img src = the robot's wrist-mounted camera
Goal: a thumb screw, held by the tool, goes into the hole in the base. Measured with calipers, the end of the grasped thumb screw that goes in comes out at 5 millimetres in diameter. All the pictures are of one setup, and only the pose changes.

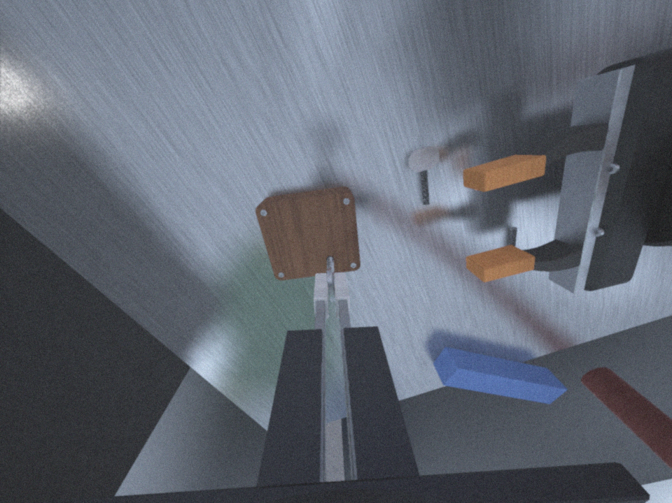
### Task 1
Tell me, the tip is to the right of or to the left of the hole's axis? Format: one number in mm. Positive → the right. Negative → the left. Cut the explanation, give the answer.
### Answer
0.0

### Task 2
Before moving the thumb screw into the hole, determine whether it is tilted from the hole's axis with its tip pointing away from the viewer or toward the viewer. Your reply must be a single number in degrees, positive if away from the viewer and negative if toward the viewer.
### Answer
0

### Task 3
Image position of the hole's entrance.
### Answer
(330, 258)

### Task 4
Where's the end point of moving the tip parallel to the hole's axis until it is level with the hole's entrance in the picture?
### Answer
(330, 258)

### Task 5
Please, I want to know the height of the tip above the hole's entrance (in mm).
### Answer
0.6

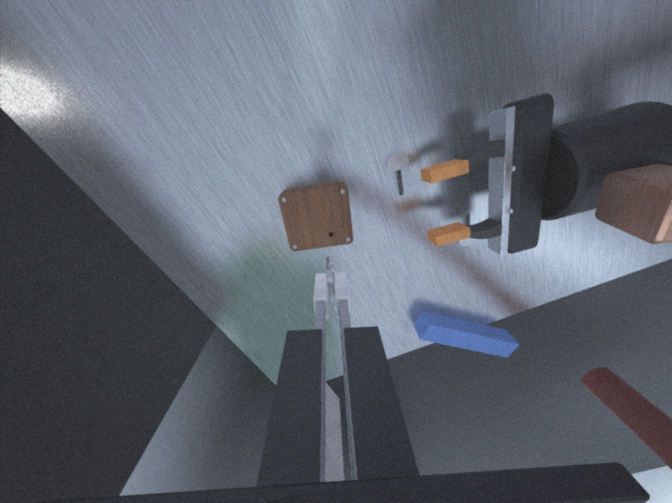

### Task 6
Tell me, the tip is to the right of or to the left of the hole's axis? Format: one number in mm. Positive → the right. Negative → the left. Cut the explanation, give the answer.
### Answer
-2.9

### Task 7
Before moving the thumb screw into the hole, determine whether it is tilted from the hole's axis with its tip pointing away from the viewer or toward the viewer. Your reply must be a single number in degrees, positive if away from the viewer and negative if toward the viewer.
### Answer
0

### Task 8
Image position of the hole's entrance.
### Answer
(330, 234)

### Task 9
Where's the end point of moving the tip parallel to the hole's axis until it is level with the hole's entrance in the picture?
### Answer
(327, 228)

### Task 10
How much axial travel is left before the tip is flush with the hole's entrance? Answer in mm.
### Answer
Unclear from this far: probably 59 to 83 mm. A closer look would help.

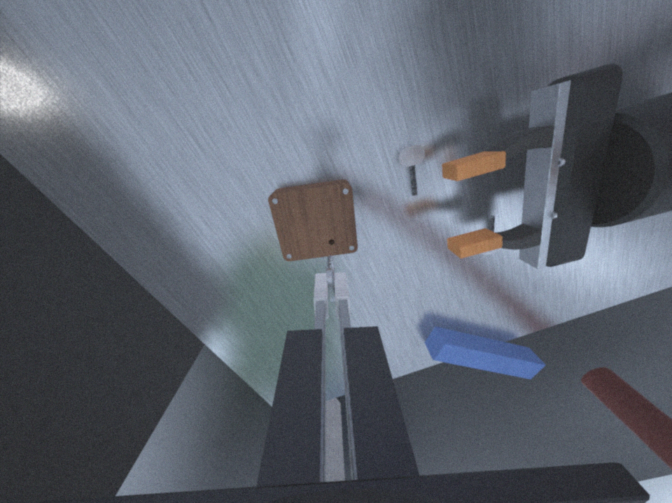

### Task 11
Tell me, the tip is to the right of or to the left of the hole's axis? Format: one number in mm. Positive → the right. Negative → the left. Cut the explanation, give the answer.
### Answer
-1.4

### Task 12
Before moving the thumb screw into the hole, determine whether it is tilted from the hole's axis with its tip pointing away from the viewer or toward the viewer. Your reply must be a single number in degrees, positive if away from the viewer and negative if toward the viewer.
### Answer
-2

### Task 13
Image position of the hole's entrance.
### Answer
(331, 242)

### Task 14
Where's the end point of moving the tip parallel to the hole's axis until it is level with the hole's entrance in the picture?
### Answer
(329, 241)

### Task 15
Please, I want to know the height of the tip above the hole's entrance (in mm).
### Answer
29.9

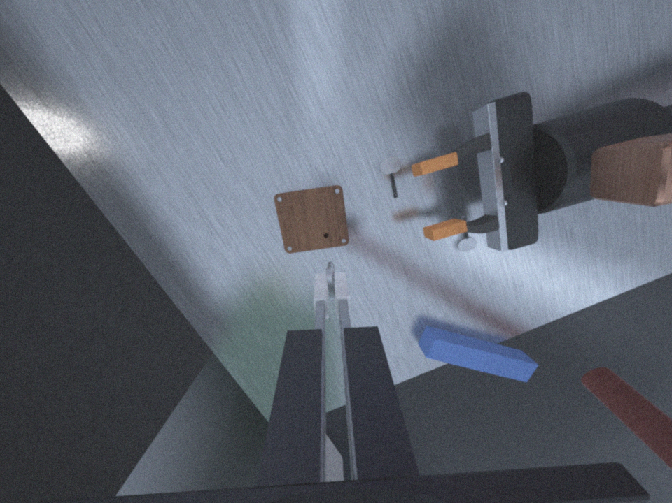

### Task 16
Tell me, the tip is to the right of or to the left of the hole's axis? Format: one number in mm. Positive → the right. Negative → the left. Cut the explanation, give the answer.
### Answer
3.4

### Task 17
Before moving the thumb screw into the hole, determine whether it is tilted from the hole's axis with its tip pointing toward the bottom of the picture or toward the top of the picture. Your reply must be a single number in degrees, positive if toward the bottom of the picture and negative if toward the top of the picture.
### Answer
-2

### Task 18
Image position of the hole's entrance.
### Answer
(326, 235)

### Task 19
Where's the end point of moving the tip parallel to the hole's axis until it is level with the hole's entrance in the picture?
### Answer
(329, 243)

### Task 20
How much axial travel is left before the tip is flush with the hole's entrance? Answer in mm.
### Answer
Unclear when looking along the axis: probably 56 to 80 mm. A side view would settle it.

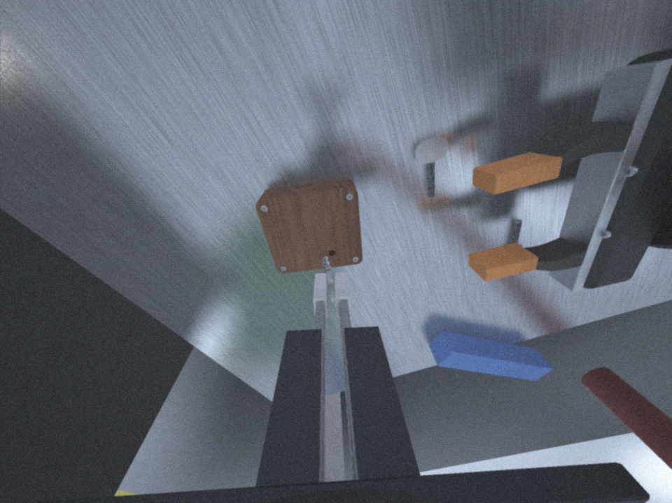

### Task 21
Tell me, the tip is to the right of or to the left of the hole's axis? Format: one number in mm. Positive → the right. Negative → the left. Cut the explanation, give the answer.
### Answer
-5.1

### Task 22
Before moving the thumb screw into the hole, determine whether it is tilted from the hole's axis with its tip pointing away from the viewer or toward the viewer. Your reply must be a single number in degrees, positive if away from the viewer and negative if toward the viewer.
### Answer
6

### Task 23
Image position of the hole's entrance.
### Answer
(332, 253)

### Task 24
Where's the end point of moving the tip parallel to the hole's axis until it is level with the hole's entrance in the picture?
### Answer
(325, 257)

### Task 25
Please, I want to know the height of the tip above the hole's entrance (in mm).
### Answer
2.2

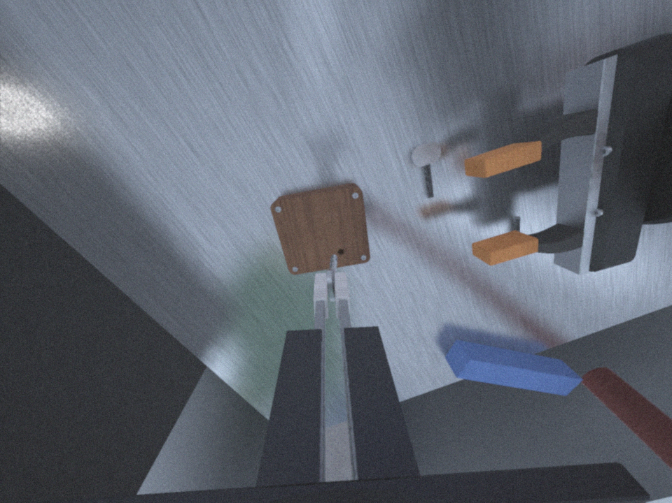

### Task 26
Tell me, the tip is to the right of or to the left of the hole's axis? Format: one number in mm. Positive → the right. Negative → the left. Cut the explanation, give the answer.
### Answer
-5.7

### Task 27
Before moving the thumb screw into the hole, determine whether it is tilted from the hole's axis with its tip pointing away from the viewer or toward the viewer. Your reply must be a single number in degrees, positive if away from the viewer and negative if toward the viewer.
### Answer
-5

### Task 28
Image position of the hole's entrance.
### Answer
(341, 252)

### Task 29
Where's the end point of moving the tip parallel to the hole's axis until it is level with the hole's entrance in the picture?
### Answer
(333, 251)

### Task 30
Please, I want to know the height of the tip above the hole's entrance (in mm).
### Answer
10.1
